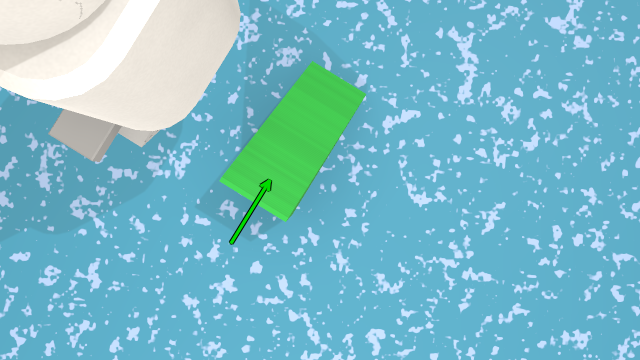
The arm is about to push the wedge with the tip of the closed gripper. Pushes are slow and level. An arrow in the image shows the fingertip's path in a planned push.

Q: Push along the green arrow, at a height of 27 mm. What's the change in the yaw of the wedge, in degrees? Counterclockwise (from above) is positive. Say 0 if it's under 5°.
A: 0
